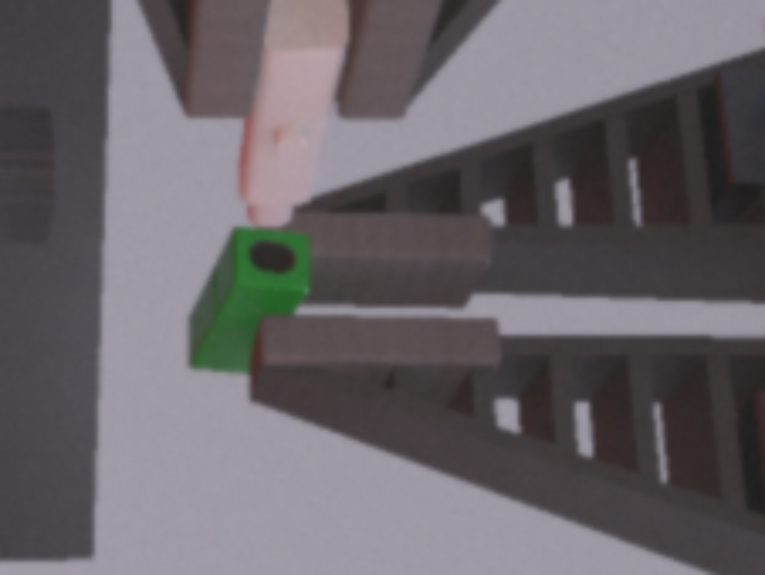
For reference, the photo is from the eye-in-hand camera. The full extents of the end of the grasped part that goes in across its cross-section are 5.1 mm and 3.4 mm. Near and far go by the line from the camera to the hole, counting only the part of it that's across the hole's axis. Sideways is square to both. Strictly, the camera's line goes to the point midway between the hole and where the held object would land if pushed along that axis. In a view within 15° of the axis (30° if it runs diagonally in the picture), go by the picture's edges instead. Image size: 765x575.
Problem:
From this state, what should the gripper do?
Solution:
Swing the grasped part's tail end 10° right and 5° farther from the camera, pivoting on its tip. Move the grasped part 2.7 mm right and 2.8 mm farther from the camera. Then push it straight in.

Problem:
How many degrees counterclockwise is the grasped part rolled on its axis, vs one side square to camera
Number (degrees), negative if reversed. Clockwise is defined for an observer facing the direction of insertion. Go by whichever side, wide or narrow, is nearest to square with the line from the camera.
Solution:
11

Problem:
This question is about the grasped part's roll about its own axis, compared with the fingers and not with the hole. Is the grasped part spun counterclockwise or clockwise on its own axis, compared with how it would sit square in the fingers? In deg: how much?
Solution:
Counterclockwise, 1°

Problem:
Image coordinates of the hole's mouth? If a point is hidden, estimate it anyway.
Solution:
(272, 256)

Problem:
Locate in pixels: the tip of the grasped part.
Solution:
(268, 214)

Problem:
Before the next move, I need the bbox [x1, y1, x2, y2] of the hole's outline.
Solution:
[249, 241, 294, 272]

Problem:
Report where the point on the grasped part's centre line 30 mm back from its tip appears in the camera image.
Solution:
(304, 23)

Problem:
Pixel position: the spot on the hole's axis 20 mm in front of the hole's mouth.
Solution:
(329, 155)

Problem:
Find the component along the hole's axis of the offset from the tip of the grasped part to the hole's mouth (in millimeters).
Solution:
10.3 mm

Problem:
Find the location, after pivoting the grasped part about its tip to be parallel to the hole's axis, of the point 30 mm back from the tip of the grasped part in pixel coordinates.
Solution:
(368, 25)

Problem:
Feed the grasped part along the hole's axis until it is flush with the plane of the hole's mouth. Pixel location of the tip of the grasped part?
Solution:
(243, 263)
